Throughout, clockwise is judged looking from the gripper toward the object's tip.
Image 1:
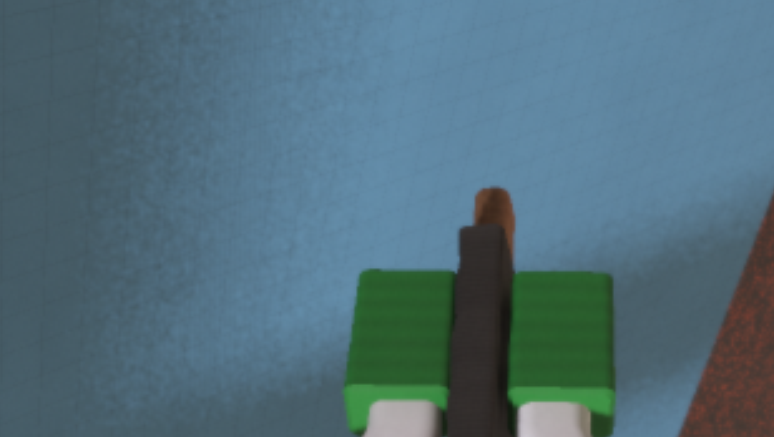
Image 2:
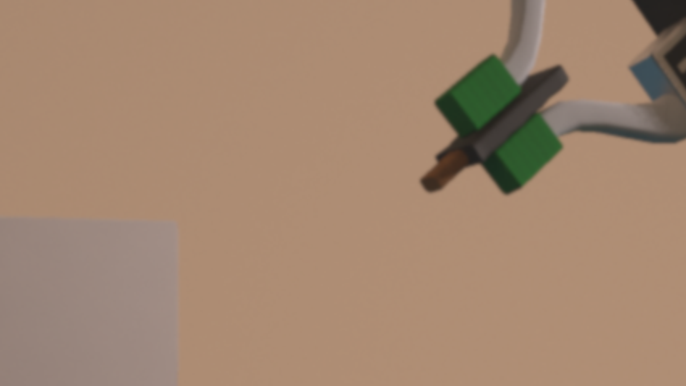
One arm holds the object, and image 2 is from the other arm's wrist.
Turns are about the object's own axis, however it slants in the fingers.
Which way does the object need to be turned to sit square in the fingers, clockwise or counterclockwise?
Clockwise
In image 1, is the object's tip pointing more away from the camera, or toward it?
Away
